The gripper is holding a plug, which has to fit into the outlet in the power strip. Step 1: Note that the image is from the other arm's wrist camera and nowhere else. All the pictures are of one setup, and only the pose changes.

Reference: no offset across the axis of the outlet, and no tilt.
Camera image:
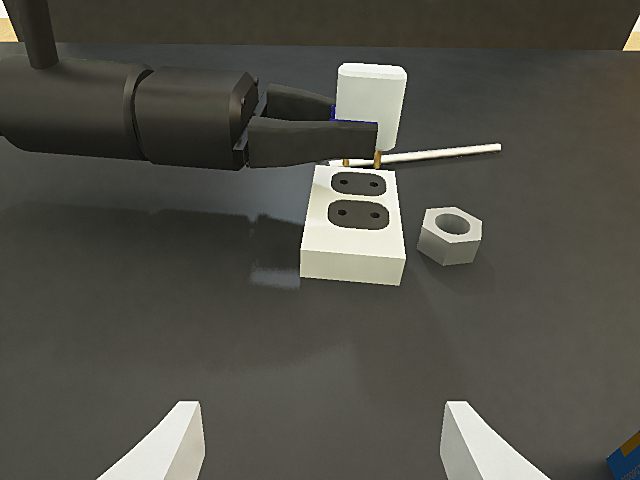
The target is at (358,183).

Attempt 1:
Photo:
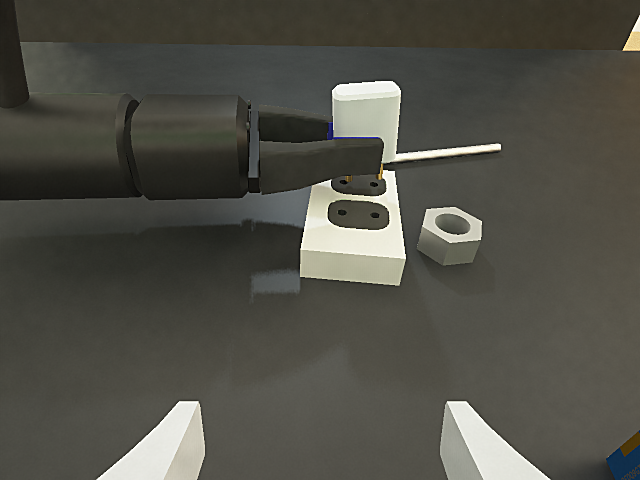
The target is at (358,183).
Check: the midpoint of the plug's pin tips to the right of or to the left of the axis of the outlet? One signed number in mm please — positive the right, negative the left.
3.0
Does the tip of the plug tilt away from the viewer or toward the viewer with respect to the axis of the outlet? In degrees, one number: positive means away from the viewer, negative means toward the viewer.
4
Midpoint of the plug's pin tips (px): (363,179)
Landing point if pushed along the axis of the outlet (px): (363,184)
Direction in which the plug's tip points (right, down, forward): [0.05, 0.74, 0.68]

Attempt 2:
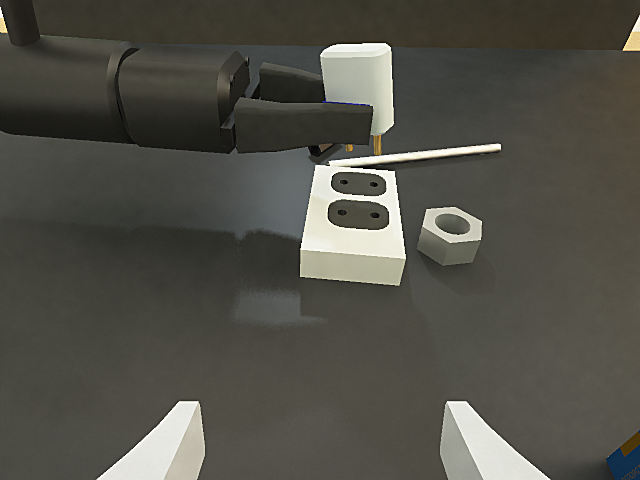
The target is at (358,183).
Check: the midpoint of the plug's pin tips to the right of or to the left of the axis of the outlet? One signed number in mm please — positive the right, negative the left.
0.6
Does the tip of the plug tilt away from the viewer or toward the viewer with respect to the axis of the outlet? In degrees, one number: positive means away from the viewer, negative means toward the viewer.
0
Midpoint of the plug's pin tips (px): (363,152)
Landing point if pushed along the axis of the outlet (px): (359,185)
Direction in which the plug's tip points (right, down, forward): [0.15, 0.78, 0.60]

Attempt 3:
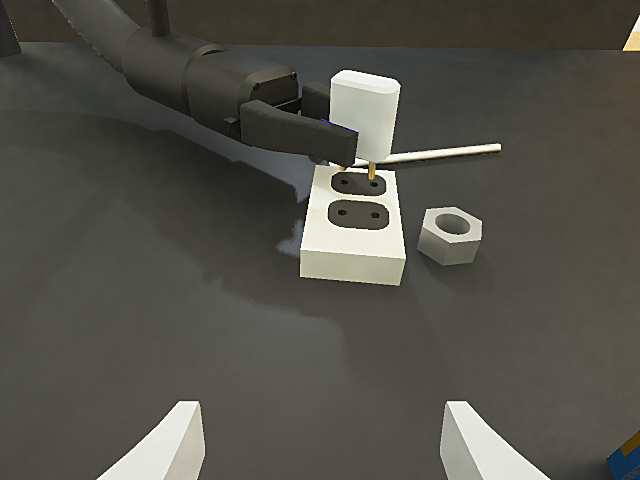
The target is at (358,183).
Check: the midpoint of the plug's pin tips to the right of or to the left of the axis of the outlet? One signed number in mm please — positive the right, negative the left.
-2.0
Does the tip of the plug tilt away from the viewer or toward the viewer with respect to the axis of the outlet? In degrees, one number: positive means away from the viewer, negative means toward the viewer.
2
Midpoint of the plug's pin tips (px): (356,173)
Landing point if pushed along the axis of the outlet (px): (355,184)
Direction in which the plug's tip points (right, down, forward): [-0.02, 0.75, 0.66]

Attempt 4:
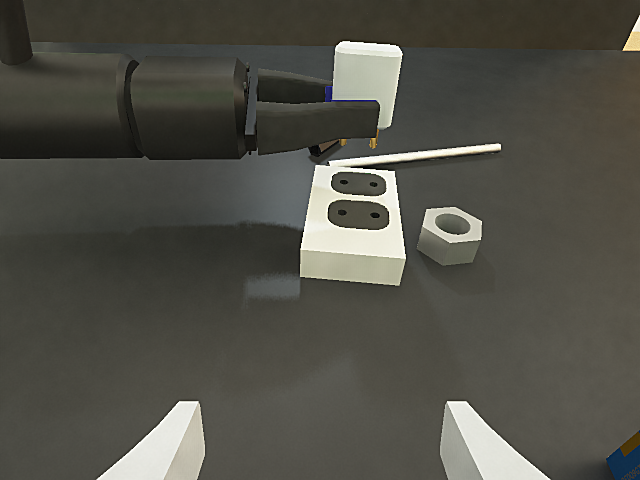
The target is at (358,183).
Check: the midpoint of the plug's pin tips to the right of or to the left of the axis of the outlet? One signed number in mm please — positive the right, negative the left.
-3.4
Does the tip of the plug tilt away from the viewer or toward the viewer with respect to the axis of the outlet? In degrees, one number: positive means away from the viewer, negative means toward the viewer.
0
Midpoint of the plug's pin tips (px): (357,145)
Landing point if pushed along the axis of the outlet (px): (354,173)
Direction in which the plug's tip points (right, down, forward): [-0.05, 0.77, 0.63]

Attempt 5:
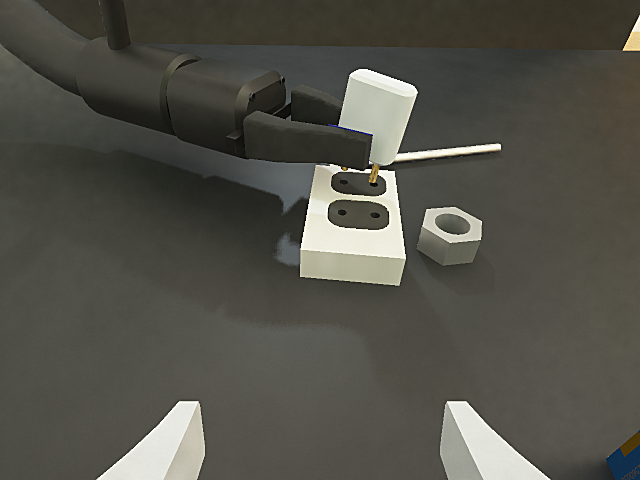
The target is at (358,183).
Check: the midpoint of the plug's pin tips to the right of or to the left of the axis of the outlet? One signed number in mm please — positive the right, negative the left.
-1.1
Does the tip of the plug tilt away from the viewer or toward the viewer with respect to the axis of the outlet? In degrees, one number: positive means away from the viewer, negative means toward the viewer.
-2
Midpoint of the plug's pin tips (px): (357,175)
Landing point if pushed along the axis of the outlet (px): (356,187)
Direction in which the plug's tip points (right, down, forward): [-0.18, 0.77, 0.61]

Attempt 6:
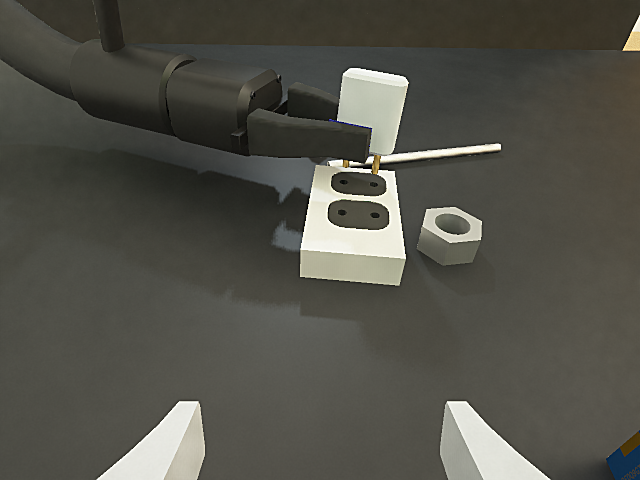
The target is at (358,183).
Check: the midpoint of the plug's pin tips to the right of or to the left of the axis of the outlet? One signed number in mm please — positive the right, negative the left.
-0.4
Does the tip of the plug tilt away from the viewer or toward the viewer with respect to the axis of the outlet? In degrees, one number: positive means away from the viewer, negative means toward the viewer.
-5
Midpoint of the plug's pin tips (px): (359,170)
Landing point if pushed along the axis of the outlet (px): (358,179)
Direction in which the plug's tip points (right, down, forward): [-0.10, 0.82, 0.57]

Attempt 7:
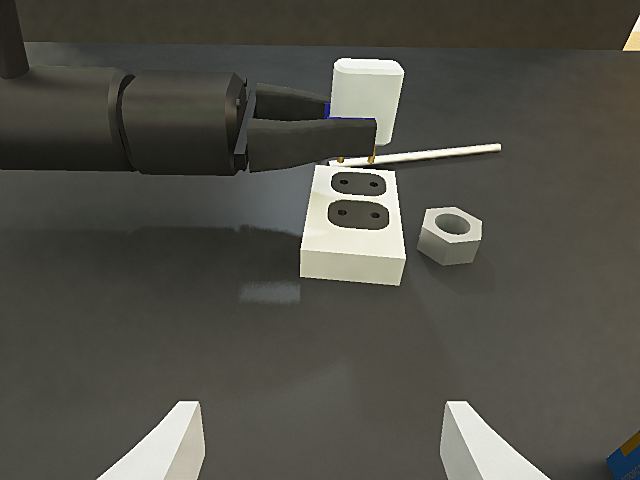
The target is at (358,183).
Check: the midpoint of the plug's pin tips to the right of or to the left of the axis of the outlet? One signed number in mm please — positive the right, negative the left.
-3.6
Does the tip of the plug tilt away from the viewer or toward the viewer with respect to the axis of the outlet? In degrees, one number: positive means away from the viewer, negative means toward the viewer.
2
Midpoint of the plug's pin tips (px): (355,161)
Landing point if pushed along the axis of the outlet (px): (353,182)
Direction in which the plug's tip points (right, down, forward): [-0.07, 0.75, 0.66]
